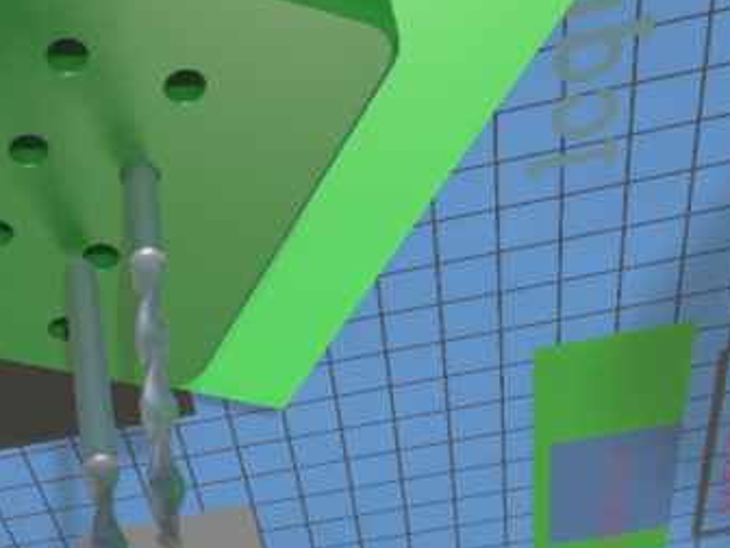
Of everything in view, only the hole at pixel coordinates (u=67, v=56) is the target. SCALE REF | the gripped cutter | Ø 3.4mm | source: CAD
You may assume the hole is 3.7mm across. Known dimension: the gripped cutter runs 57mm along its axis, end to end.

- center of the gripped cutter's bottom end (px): [79, 268]
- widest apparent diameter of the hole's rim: 42 px
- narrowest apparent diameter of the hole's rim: 34 px
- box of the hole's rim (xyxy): [46, 39, 87, 73]
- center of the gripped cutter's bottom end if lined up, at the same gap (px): [67, 73]
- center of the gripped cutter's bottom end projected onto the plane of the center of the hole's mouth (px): [78, 252]
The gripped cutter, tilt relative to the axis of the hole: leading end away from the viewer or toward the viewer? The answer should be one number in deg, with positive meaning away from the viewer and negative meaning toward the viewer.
1
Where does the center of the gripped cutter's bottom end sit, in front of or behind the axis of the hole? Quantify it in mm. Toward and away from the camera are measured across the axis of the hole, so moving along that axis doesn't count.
behind, 24 mm
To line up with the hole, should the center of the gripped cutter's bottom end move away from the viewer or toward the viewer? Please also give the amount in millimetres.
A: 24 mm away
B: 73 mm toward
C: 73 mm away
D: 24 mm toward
D
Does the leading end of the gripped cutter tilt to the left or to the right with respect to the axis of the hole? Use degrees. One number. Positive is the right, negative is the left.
-2
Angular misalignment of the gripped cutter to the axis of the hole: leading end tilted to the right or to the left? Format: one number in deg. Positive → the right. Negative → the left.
-2
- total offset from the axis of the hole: 24 mm
